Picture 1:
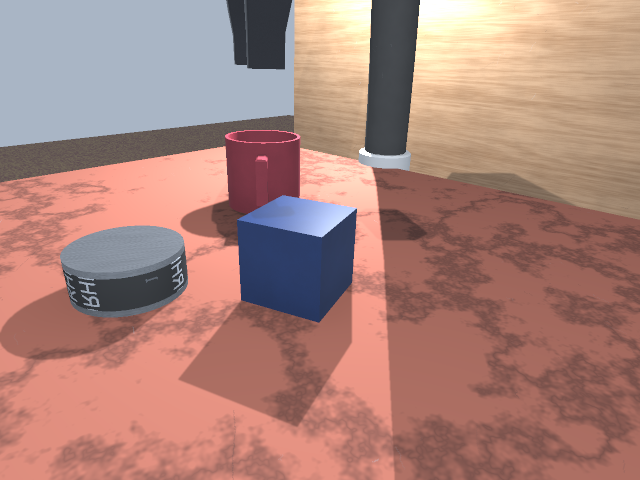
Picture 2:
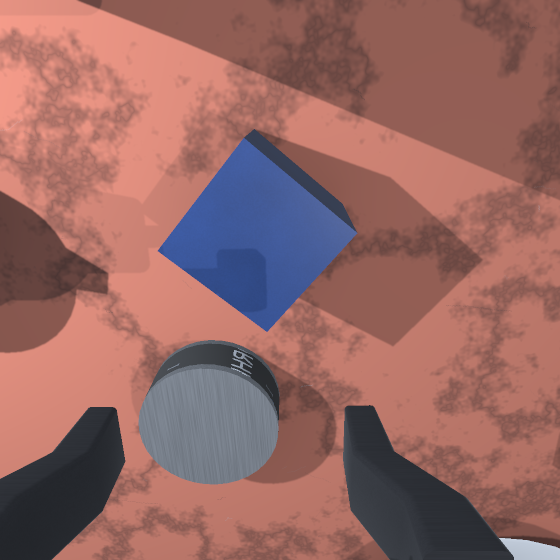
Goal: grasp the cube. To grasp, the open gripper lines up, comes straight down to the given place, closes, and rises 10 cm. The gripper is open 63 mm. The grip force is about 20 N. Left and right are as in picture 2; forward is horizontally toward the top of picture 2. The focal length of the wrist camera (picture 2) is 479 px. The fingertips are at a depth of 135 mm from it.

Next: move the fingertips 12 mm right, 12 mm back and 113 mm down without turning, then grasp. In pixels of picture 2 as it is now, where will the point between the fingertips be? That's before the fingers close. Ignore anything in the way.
(280, 310)

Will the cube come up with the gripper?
No.

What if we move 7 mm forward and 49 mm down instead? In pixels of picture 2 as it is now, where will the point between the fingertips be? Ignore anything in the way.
(245, 334)
